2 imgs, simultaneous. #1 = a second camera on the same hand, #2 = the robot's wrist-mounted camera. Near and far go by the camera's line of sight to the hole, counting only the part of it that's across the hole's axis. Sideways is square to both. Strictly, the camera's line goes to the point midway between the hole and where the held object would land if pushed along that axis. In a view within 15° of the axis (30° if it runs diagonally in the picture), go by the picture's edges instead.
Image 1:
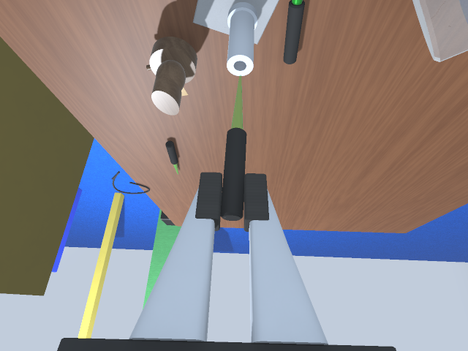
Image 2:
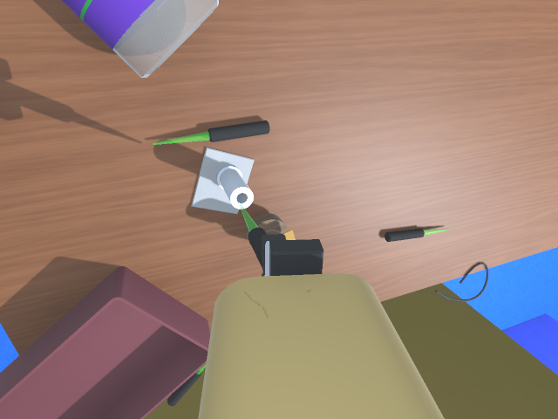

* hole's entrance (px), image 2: (242, 198)
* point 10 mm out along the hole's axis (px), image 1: (239, 77)
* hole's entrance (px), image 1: (240, 65)
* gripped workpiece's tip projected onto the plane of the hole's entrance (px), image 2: (236, 198)
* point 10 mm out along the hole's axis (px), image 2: (245, 203)

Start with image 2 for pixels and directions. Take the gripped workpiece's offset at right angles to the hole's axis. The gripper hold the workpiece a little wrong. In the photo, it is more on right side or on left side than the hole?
Left side

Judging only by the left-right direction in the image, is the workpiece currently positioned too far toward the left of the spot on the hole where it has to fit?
Yes
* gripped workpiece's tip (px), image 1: (240, 75)
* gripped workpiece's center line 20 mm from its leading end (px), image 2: (247, 218)

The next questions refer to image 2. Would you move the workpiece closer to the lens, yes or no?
No

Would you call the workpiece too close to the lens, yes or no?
Yes
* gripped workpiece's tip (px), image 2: (240, 205)
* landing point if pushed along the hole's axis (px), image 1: (241, 60)
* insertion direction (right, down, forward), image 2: [-0.33, -0.41, 0.85]
